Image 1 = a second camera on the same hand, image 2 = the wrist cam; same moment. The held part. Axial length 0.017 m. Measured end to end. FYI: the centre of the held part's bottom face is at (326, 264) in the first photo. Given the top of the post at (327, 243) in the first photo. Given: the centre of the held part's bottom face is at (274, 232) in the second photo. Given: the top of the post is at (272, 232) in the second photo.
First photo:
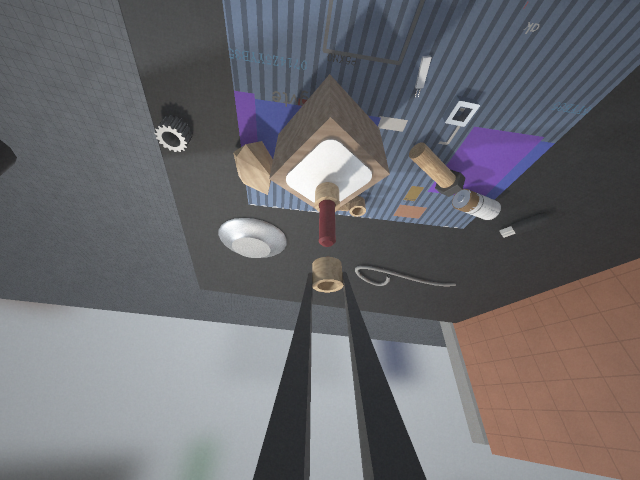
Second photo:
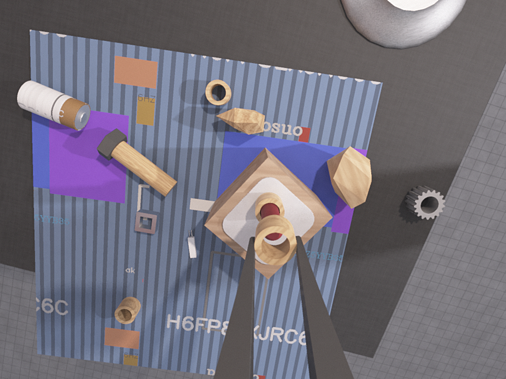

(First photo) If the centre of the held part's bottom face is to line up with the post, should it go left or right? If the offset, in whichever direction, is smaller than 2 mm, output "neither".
neither
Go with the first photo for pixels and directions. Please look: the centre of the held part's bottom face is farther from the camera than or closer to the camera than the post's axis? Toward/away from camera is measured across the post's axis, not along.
Farther
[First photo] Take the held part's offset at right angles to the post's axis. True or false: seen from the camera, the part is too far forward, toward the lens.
False
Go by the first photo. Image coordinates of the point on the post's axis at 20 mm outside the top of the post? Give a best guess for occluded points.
(327, 267)
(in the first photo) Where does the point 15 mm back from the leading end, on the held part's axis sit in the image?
(327, 283)
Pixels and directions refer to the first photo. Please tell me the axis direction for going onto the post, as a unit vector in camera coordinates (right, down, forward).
[0.04, -0.81, 0.58]
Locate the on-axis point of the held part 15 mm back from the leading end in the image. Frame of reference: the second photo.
(275, 244)
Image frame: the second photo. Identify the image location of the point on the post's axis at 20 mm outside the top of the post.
(275, 245)
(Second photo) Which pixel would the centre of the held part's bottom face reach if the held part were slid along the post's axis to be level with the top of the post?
(273, 223)
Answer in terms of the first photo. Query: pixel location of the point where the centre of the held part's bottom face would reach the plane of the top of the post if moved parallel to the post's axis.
(326, 247)
